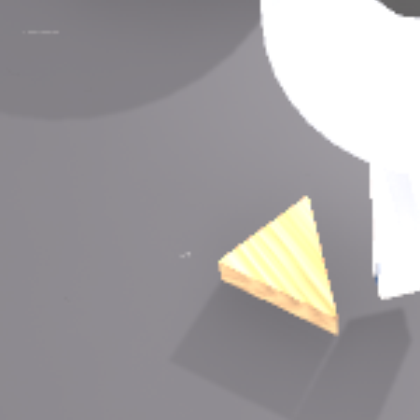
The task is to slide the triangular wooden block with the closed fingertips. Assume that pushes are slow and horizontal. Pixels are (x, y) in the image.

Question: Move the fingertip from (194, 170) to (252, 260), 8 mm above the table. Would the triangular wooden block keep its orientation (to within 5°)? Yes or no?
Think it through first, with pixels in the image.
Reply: In the image, it goes mostly down.
The center of mass is at (288, 266).
The push's line passes left of the center of mass.
Pushing down, left of the center of mass, turns it counterclockwise.
Answer: No
